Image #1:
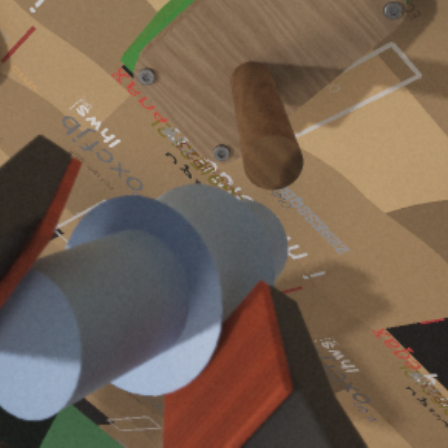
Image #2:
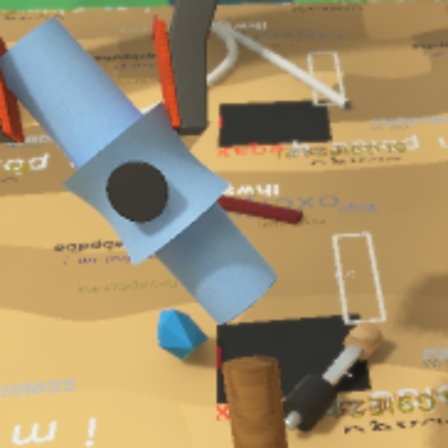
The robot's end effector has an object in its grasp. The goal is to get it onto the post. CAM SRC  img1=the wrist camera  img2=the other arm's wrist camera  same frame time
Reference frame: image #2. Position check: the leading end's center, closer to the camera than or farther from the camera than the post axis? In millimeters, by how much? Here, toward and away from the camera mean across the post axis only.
Closer, 11.9 mm

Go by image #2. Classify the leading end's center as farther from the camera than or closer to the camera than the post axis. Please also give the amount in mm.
Closer, 11.9 mm

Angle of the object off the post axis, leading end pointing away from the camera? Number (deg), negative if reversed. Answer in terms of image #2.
+4

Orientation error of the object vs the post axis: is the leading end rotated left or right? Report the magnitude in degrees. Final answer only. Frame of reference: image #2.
Right, 34 deg
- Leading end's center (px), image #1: (246, 243)
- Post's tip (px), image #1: (273, 163)
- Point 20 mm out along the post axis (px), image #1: (285, 208)
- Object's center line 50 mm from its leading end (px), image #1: (98, 308)
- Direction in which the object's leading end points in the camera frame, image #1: [0.48, 0.08, 0.87]
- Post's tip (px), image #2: (250, 362)
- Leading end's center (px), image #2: (247, 299)
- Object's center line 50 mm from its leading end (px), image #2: (79, 106)
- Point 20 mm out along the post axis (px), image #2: (239, 280)
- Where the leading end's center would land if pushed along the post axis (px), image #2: (257, 373)
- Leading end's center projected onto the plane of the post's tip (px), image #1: (241, 201)
